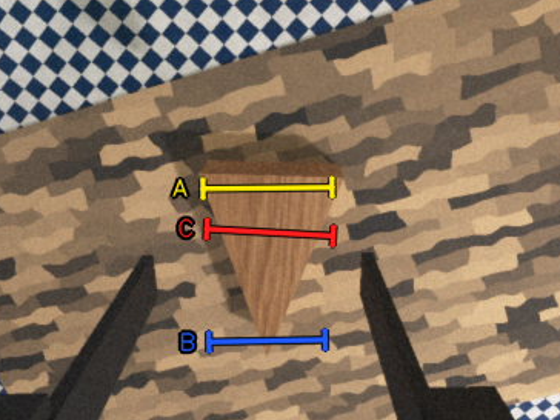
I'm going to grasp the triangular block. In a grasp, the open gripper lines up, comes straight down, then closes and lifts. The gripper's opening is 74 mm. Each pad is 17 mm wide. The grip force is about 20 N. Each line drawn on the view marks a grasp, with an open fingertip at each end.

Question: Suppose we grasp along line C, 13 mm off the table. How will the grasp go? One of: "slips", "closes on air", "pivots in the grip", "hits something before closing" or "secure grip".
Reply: secure grip
